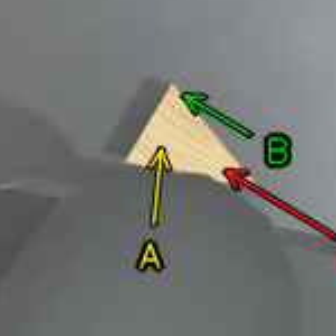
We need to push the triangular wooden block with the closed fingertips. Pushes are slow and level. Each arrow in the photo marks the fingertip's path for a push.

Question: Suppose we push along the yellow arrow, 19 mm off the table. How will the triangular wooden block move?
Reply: It slides, and turns clockwise by about 15° (seen from above).
